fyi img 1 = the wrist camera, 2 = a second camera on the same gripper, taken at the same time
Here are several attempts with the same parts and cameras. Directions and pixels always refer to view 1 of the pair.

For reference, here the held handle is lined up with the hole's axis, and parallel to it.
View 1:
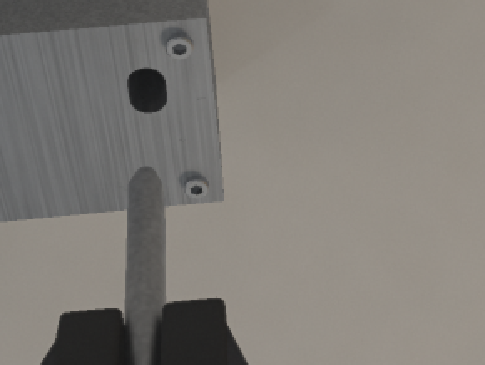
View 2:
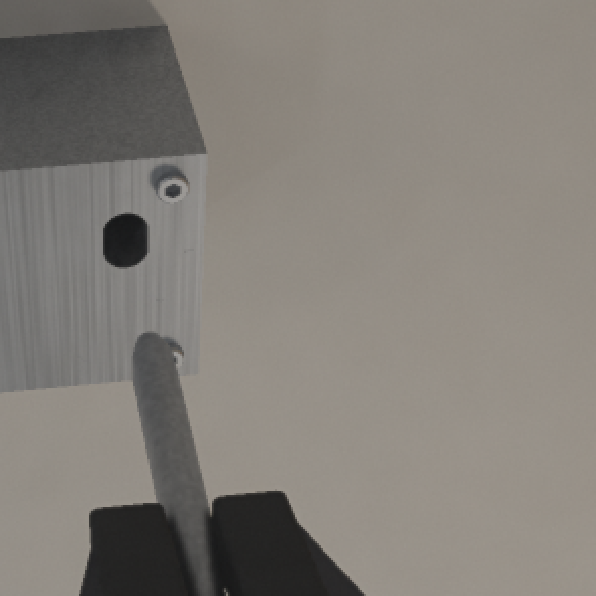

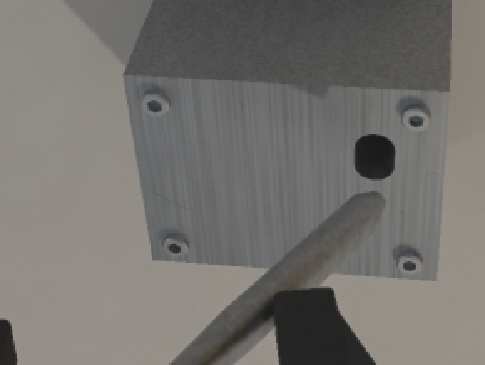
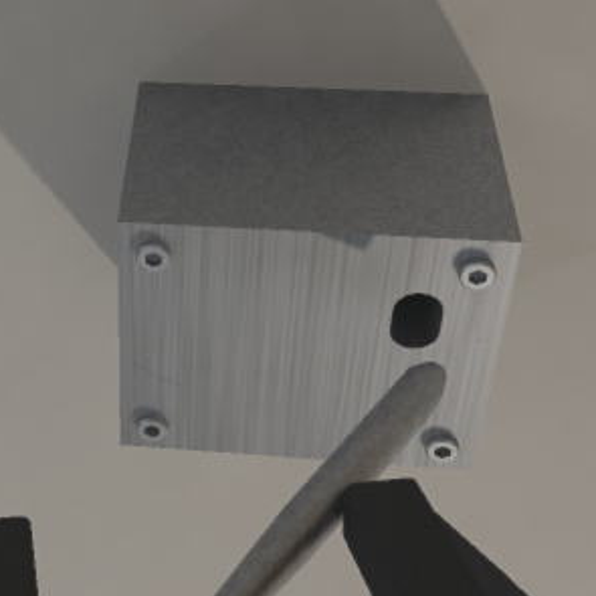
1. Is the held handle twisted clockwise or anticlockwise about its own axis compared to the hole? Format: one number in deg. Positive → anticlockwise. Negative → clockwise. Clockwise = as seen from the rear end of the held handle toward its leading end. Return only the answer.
-13
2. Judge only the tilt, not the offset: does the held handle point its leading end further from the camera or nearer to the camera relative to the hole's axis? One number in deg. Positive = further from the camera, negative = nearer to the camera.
0
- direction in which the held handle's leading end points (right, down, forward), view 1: [0.64, -0.46, 0.62]
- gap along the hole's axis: 12.8 mm

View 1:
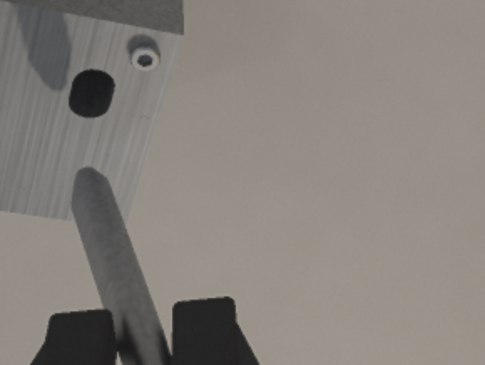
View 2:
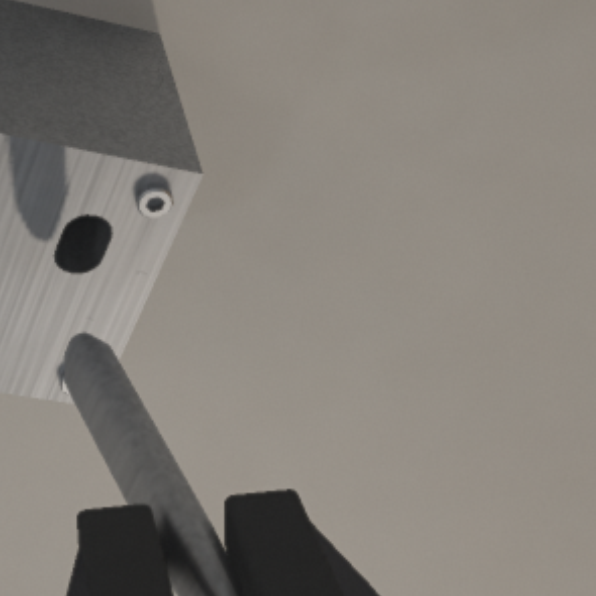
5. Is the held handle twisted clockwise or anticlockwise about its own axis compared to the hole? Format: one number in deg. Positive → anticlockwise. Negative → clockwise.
0
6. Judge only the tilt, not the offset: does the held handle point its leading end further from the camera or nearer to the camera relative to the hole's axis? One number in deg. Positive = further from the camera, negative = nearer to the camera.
-1
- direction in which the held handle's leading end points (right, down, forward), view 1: [-0.36, -0.62, 0.70]
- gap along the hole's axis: 10.6 mm

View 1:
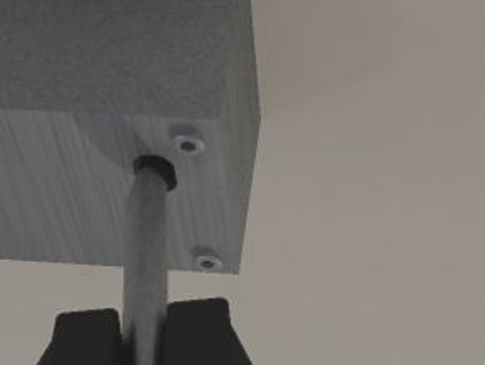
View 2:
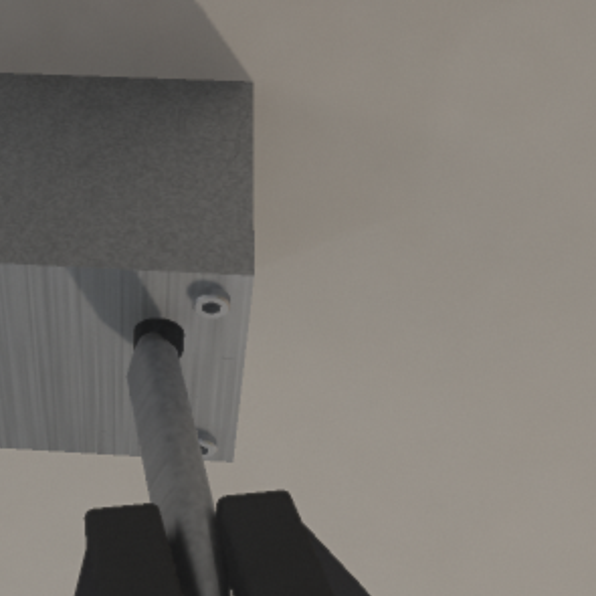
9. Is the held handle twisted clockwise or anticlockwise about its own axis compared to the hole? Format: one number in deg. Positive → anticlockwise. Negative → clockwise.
-23
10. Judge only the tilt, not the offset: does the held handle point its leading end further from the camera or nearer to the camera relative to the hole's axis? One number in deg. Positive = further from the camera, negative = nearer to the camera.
12
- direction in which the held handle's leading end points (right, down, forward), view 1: [-0.09, -0.61, 0.79]
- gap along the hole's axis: 0.9 mm
